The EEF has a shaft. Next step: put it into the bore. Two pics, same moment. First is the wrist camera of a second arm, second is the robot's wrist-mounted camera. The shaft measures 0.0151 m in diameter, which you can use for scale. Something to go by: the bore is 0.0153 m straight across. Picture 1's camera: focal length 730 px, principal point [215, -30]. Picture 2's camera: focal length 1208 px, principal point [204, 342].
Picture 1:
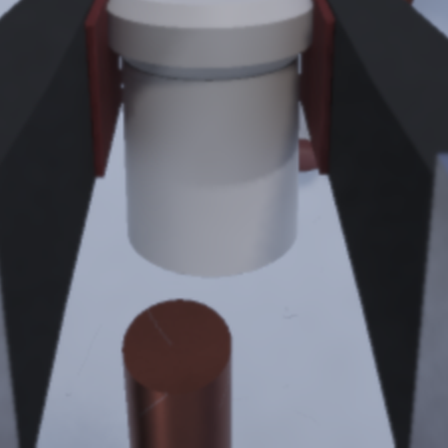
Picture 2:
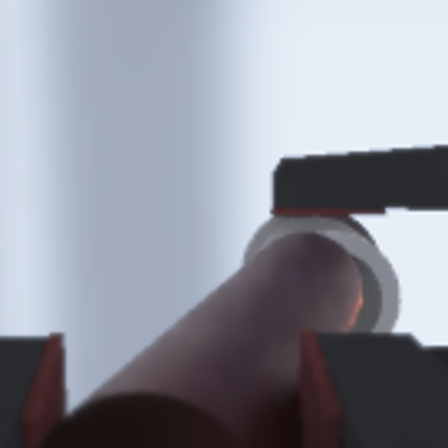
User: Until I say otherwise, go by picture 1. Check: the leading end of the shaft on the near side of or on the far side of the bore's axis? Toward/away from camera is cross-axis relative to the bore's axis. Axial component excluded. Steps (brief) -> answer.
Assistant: Tip at [177, 343], bore at [212, 228]
Gap along the axis ≈ 20.6 mm
Pushed straight in, it lands at [174, 204]
Its miss has a component of 25.1 px to the far side
Scale that way ≈ 4.06 px/mm
Offset = 25.1 / 4.06 = 6.2 mm
=> far side
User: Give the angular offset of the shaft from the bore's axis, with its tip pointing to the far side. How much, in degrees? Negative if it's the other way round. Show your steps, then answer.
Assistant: Tip at [177, 343]
10 mm back along its center line: [179, 394]
If it were straight, that would be at [178, 406]
The difference has a component of 11.3 px to the far side
At about 5.43 px/mm, that's 11.3 / 5.43 = 2.1 mm
Its tail end leans asin(2.1 / 10) = 12° that way, so its tip points to the near side
=> -12
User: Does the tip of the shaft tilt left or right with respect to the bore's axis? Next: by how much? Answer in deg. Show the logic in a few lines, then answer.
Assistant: Tip at [177, 343]
10 mm back along its center line: [179, 394]
If it were straight, that would be at [178, 406]
The difference has a component of 0.5 px right
At about 7.1 px/mm, that's 0.5 / 7.1 = 0.1 mm
Its tail end leans asin(0.1 / 10) = 1° that way, so its tip points left
=> 1° left
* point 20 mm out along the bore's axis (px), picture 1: [214, 370]
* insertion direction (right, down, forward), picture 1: [-0.01, -0.98, -0.19]
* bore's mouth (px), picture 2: [330, 301]
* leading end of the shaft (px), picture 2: [304, 289]
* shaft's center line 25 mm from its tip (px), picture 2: [279, 324]
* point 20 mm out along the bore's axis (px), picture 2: [349, 326]
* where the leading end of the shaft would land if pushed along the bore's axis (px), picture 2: [290, 268]
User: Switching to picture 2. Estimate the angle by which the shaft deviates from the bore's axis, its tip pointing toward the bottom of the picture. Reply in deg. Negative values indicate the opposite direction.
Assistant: 0
